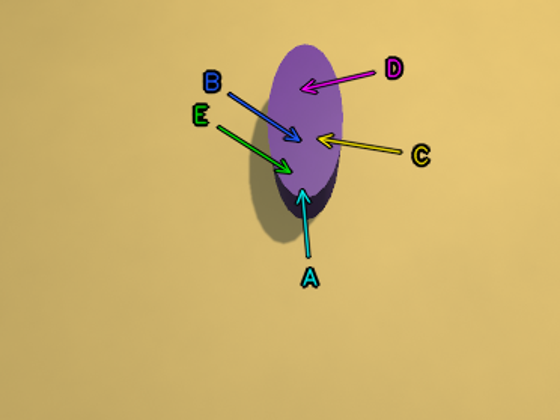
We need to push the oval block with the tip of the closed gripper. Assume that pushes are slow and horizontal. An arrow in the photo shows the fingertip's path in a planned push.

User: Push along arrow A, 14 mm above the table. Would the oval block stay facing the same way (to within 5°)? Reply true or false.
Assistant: true
